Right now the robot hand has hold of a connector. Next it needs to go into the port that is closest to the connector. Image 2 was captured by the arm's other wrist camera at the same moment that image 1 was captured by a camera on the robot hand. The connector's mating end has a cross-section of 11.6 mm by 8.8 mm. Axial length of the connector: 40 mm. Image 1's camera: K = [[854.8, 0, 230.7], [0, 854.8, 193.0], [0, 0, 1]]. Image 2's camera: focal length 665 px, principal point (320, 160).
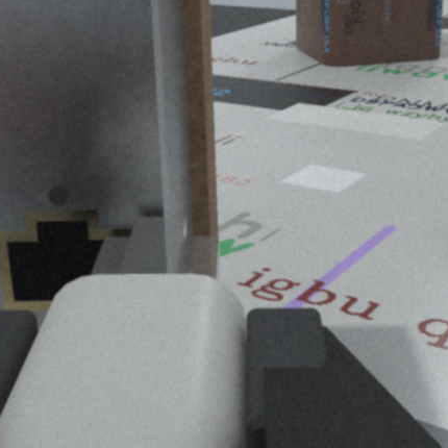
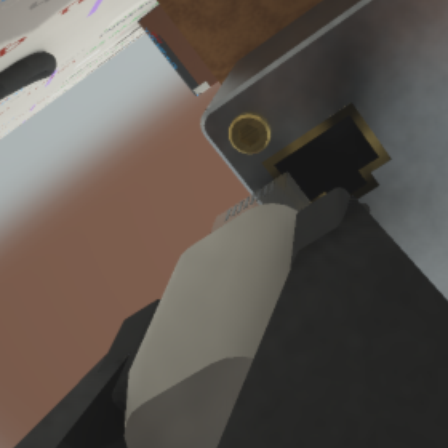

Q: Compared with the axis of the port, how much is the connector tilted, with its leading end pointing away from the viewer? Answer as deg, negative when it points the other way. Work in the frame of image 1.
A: 0
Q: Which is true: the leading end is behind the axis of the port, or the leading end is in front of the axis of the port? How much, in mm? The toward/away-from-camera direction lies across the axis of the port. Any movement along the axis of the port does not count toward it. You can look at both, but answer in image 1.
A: 4.7 mm in front
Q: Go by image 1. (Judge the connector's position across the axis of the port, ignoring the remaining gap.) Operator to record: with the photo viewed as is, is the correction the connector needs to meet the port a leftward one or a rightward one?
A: Leftward
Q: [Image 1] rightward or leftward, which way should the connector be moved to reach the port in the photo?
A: leftward
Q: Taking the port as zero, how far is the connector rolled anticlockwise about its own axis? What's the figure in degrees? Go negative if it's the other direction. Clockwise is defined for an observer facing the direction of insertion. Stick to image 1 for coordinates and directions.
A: -1
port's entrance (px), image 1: (66, 270)
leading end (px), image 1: (163, 265)
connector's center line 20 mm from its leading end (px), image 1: (142, 368)
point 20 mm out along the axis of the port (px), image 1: (20, 372)
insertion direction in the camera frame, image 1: [0.01, -0.34, 0.94]
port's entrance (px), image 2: (326, 160)
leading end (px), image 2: (266, 212)
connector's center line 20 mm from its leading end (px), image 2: (249, 292)
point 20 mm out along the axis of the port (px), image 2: (325, 227)
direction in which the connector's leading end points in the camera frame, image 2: [0.01, -0.34, 0.94]
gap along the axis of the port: 1.4 mm
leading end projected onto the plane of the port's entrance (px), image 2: (267, 208)
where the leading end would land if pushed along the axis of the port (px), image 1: (164, 259)
